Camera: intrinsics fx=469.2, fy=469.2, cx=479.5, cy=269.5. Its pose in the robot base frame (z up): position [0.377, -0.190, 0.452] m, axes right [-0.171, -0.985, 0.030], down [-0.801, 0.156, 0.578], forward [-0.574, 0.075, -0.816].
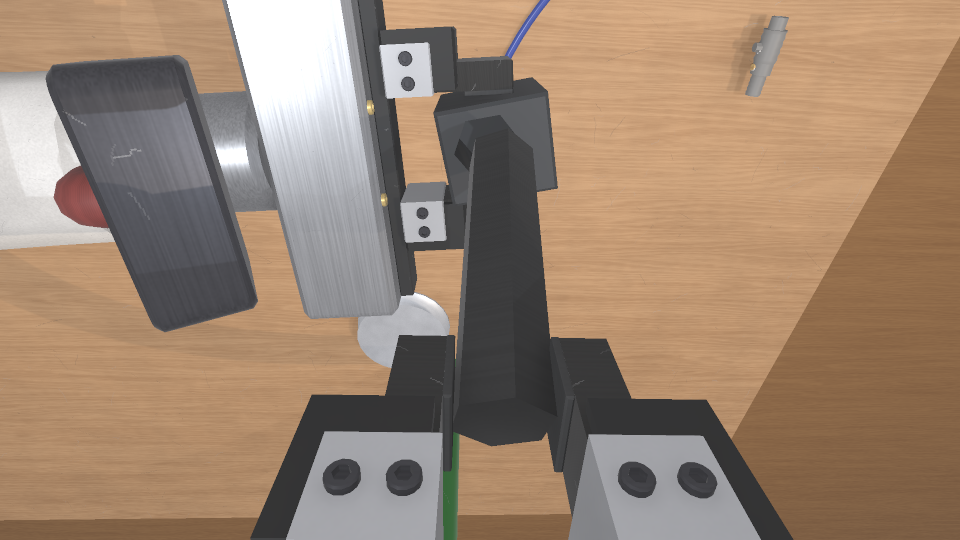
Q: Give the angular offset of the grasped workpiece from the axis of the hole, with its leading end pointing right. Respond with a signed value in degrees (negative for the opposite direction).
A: +2
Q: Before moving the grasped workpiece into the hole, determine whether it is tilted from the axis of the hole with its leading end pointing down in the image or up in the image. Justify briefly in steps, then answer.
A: Leading end at [500, 157]
50 mm back along its center line: [501, 269]
If it were straight, that would be at [512, 213]
The difference has a component of 61.4 px down in the image
At about 3.8 px/mm, that's 61.4 / 3.8 = 16.2 mm
Its rear end leans asin(16.2 / 50) = 19° that way, so its leading end points up in the image
=> Up
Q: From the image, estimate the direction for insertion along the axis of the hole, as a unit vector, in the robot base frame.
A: [-0.13, 0.01, -0.99]
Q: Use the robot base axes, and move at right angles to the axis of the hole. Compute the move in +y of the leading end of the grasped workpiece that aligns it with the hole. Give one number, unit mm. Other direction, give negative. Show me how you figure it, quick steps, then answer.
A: Move right ≈ -3.8 mm, along [-0.17, -0.98, 0.01]
Move down in the image ≈ 0.6 mm, along [-0.98, 0.17, 0.13]
y: -3.8 × -0.98 + 0.6 × 0.17 = 3.8 mm
=> +3.8
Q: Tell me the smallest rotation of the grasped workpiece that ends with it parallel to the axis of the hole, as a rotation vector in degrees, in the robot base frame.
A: [6, 18, -1]
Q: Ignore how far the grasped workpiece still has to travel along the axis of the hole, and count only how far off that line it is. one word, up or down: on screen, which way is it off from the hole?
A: up
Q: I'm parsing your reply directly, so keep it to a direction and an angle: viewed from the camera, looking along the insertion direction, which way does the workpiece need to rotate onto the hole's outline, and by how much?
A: clockwise 9°
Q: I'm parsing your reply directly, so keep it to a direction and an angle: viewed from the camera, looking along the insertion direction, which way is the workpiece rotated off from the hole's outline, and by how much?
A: counterclockwise 9°
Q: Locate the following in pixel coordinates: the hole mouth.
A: [487, 148]
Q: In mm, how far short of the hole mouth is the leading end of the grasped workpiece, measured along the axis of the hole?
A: Unclear when looking along the axis: about 3 to 21 mm. A look from the side would help.
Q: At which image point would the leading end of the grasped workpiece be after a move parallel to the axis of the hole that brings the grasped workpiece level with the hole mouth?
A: [498, 146]
